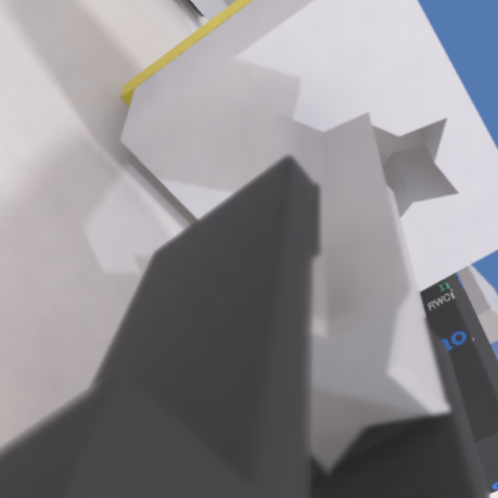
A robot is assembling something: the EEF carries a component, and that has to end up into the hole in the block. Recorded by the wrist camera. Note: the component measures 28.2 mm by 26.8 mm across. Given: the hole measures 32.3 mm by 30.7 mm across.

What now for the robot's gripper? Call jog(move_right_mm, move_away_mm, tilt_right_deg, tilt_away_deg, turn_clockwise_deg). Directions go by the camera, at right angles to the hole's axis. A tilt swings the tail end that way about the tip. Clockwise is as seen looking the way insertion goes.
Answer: jog(13.8, 12.8, 3, 10, 3)
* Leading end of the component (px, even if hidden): [323, 169]
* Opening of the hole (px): [393, 174]
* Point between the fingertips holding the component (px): [306, 299]
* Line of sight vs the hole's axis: 32°
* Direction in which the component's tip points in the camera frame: [0.00, -0.49, 0.87]
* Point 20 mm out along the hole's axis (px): [413, 224]
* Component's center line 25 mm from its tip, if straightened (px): [339, 241]
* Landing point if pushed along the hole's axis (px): [318, 145]
